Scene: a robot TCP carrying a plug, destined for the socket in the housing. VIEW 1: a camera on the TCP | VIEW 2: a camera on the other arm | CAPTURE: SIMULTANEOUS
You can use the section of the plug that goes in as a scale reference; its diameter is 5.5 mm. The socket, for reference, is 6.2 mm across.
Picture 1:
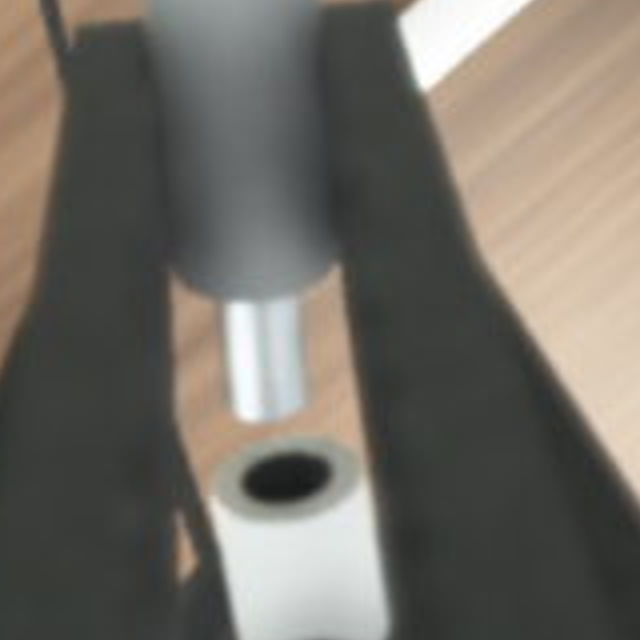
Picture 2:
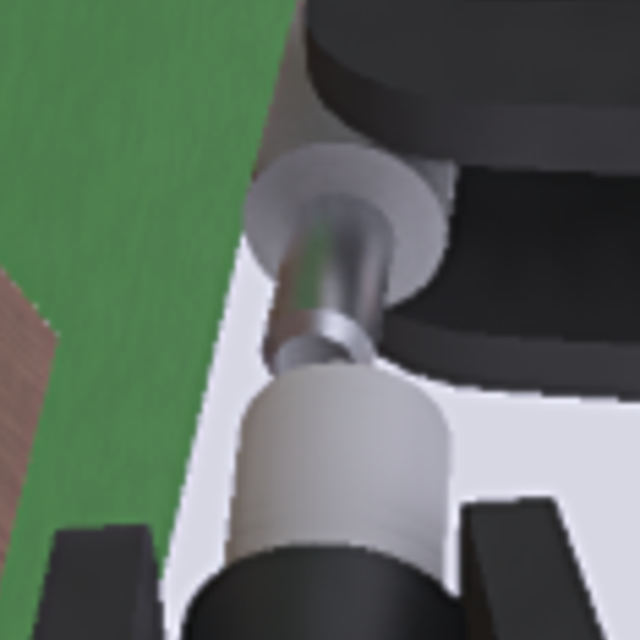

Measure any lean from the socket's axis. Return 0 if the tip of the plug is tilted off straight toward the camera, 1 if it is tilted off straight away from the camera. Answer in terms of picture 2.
0

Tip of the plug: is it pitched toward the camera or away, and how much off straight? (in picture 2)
Toward, 4°

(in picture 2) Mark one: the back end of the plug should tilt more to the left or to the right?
left

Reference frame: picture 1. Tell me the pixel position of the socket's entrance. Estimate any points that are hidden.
[286, 478]

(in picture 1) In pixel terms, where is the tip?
[266, 405]

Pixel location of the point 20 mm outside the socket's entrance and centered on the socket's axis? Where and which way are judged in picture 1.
[237, 202]

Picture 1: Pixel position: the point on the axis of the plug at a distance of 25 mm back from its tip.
[236, 56]

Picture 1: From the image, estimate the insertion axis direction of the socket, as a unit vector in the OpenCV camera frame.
[0.16, 0.92, 0.35]

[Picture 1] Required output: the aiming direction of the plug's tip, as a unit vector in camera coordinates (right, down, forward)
[0.08, 0.91, 0.41]

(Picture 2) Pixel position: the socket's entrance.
[345, 440]

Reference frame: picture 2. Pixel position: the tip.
[315, 365]

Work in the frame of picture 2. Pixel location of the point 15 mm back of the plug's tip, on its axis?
[353, 183]

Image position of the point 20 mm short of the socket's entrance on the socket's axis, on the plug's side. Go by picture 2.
[367, 165]

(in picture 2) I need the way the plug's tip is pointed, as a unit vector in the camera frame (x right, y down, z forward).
[-0.12, 0.67, -0.73]

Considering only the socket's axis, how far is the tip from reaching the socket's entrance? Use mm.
4.5 mm

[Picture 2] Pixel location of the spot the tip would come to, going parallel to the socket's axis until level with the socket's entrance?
[308, 433]

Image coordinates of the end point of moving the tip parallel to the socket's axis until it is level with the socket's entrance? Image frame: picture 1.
[277, 465]
